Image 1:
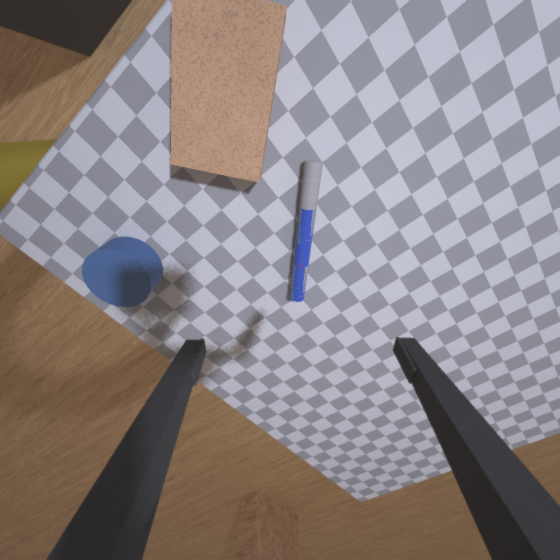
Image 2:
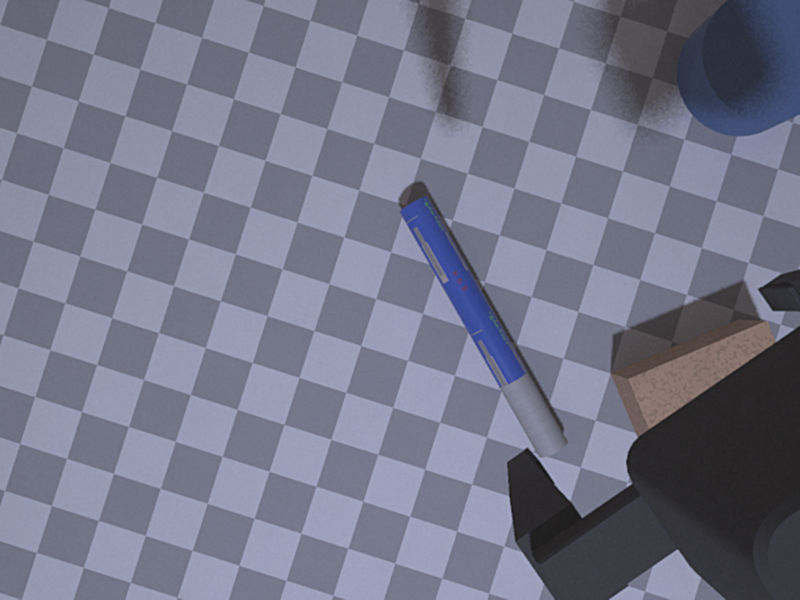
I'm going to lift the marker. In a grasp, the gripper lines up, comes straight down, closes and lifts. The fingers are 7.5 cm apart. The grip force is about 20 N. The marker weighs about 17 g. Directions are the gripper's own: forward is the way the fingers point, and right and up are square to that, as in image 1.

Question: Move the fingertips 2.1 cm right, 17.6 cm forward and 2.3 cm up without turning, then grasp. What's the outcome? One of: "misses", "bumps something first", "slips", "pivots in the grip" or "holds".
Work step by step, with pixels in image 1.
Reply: Open fingertips: (269, 191) and (352, 190)
Their height above the table: 0.8 cm
Way in: clear.
The fingers overlap it by 0.9 cm from their tips.
Width at the pads: 1.6 cm
Once gripped, the pads press on it about 5° from head-on.
Weight: about 17 g
Center of mass: (304, 237), 4.5 cm horizontally from the middle of where it's gripped
The pads can hold that.
Answer: holds
